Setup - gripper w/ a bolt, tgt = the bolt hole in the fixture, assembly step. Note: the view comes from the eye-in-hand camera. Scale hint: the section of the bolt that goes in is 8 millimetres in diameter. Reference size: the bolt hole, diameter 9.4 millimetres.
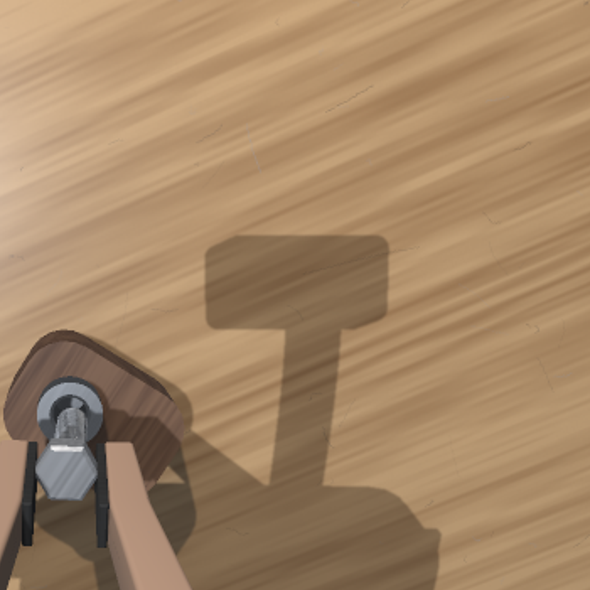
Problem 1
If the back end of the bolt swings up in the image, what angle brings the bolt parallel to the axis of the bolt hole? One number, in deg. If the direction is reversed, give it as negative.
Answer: +3

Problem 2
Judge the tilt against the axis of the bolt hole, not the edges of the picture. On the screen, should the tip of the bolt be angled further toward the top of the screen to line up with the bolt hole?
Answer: No

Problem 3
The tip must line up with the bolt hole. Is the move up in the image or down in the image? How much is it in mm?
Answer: Up, 0.2 mm
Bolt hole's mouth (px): [70, 414]
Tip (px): [72, 421]
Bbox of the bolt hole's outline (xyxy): [52, 398, 87, 431]
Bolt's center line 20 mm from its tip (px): [69, 446]
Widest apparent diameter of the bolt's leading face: 29 px
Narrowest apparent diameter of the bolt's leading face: 27 px
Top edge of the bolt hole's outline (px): [70, 398]
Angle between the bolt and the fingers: 12 deg
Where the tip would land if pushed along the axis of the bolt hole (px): [72, 415]
